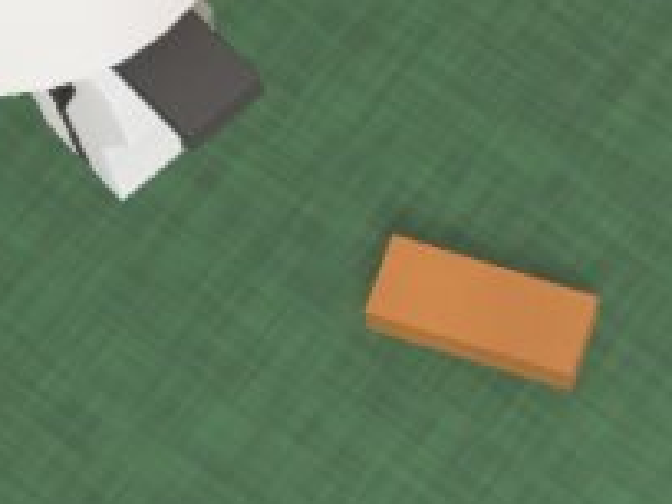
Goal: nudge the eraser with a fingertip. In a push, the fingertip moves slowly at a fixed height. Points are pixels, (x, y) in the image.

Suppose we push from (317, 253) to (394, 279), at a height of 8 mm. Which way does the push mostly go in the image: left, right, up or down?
right

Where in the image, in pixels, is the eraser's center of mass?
(482, 312)

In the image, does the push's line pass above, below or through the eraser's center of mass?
Through it

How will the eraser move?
It slides along with almost no turn.
